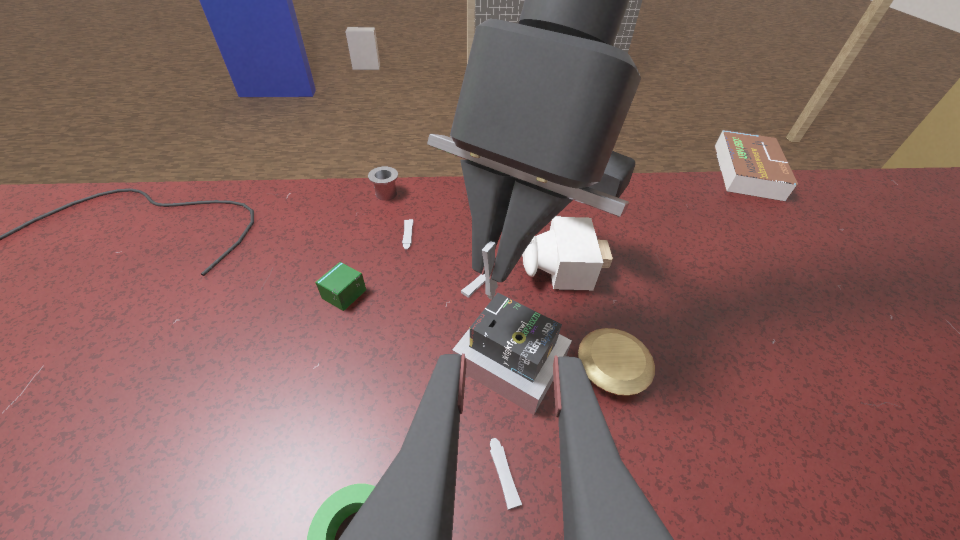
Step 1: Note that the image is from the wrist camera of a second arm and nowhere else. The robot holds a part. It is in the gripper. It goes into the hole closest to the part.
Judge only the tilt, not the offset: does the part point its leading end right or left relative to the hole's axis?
Right

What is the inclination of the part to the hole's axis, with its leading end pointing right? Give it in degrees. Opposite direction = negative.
6.1

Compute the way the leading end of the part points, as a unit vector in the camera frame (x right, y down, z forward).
[0.07, 0.72, 0.69]

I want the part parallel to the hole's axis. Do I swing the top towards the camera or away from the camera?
Towards

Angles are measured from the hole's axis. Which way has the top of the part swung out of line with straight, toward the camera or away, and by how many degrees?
Away from the camera, 2.8°

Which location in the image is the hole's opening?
(493, 323)

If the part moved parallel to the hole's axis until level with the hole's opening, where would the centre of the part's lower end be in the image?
(489, 327)

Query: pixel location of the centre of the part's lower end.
(492, 298)

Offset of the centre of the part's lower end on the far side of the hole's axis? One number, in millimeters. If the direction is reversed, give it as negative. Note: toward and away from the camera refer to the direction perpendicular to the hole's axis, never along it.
-3.3

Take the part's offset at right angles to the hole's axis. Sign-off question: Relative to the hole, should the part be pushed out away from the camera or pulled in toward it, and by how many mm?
Out away from the camera, 3.3 mm

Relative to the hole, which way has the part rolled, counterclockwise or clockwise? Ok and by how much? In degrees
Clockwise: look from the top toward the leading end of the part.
Can't tell exactly from this view: probably between 13.0° clockwise and 17.0° counterclockwise. A closer look or another angle would help.
